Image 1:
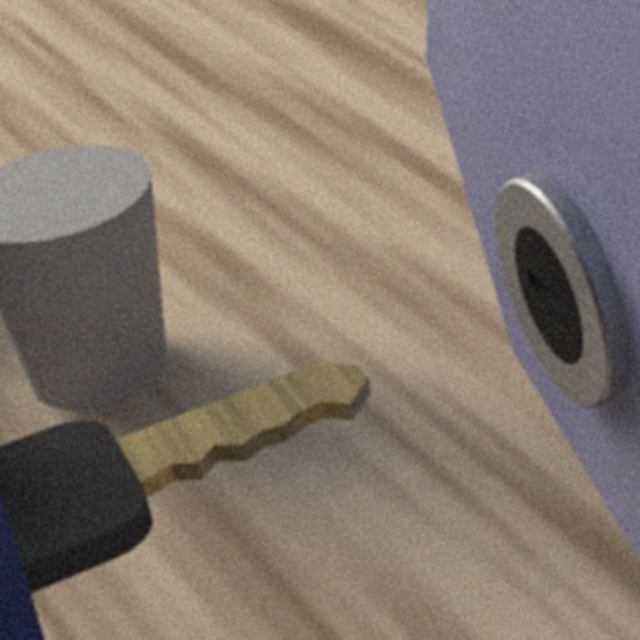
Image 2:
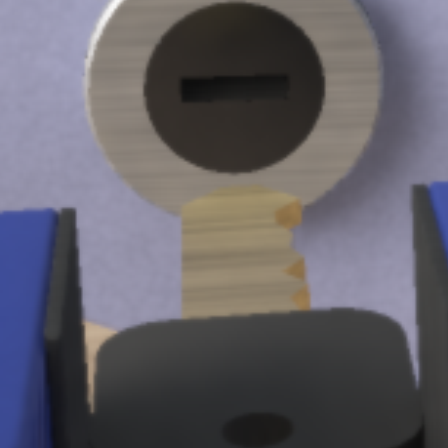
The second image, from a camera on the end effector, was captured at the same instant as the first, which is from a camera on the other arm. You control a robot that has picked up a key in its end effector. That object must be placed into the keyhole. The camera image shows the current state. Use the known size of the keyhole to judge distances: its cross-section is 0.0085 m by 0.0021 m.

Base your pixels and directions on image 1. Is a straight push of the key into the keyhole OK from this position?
No. Move the key 0.10 cm up in the image and 0.09 cm closer to the camera. Then push it straight in.
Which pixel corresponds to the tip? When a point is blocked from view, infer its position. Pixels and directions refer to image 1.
(364, 379)
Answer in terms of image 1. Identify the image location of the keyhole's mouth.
(548, 295)
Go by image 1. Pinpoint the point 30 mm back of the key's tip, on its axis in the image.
(38, 507)
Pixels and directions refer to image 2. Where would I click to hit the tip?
(240, 198)
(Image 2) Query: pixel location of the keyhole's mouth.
(234, 88)
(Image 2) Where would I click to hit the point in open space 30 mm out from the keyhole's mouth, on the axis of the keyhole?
(246, 240)
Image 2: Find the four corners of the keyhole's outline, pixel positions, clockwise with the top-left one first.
(180, 77), (288, 73), (288, 98), (181, 102)
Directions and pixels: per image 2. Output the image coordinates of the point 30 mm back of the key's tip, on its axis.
(254, 396)
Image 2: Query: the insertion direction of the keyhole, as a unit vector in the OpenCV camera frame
[-0.07, -0.23, 0.97]
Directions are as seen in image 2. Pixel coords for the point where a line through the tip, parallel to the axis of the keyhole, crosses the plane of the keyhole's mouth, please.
(233, 104)
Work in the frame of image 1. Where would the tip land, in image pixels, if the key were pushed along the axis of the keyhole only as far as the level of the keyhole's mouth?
(549, 306)
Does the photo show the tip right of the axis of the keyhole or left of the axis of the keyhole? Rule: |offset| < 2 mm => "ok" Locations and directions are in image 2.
ok
